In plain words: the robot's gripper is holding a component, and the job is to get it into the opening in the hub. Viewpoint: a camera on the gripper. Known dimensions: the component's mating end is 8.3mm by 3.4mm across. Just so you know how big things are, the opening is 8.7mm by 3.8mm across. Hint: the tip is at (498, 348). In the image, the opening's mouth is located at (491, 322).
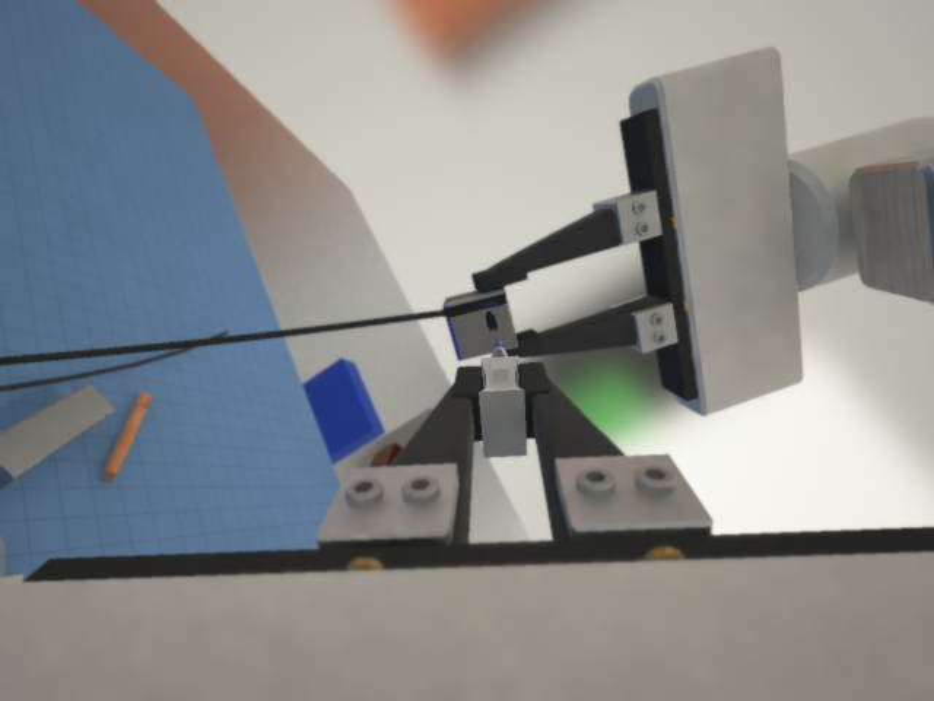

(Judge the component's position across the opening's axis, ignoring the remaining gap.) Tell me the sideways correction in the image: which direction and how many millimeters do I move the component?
Left, 2.6 mm

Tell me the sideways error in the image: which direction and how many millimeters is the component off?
Right, 2.6 mm

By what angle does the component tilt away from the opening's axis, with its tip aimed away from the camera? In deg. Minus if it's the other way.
0

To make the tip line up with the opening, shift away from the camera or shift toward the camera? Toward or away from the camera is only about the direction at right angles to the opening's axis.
toward

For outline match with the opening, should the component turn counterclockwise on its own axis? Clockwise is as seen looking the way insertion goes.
yes

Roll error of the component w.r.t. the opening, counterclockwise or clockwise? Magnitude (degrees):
clockwise, 10°
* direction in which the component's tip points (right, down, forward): [0.04, -0.31, 0.95]
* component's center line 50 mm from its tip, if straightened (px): (501, 409)
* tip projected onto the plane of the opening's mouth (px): (498, 331)
